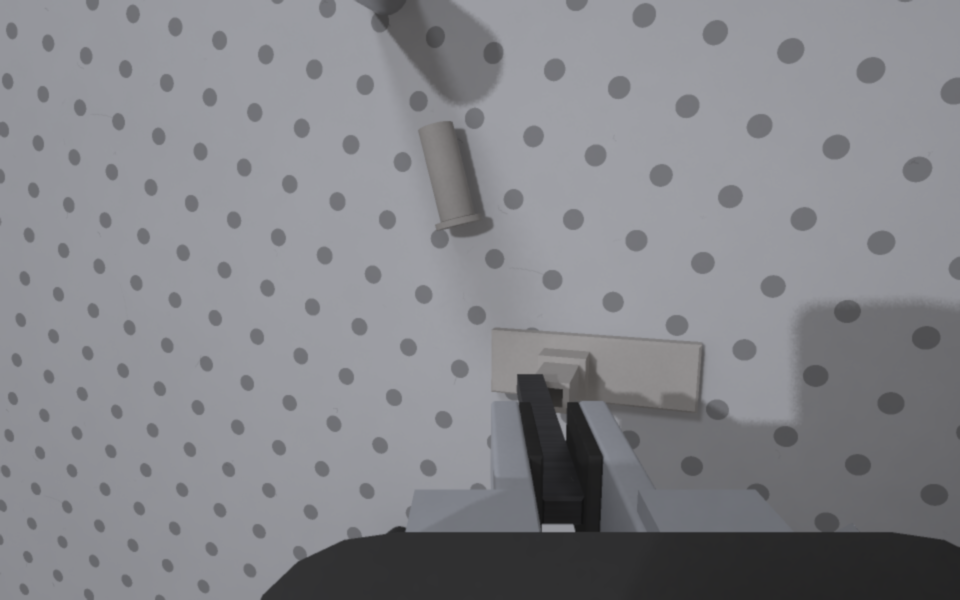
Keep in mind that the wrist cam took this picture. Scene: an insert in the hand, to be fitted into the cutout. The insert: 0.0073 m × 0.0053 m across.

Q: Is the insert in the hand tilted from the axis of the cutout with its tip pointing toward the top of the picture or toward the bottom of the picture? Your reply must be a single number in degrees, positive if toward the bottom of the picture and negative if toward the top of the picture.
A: -1
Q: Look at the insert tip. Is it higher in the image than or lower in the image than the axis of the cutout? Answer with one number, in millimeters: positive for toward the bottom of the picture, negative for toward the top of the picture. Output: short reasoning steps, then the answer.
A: Tip at [529, 382], cutout at [549, 397]
Gap along the axis ≈ 2.1 mm
Pushed straight in, it lands at [531, 380]
Its miss has a component of 15.0 px toward the top of the picture
Scale that way ≈ 3.35 px/mm
Offset = 15.0 / 3.35 = 4.5 mm
=> -4.5
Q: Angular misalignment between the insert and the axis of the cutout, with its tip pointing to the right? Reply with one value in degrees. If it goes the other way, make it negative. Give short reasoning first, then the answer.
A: Tip at [529, 382]
50 mm back along its center line: [550, 466]
If it were straight, that would be at [475, 455]
The difference has a component of 73.5 px to the right
At about 4.9 px/mm, that's 73.5 / 4.9 = 15.0 mm
Its back end leans asin(15.0 / 50) = 17° that way, so its tip points to the left
=> -17
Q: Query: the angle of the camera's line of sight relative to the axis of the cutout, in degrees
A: 22
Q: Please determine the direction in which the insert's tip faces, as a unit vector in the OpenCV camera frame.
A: [0.00, -0.19, 0.98]
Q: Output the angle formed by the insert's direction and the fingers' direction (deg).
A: 0
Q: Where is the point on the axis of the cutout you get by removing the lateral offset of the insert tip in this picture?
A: [548, 399]
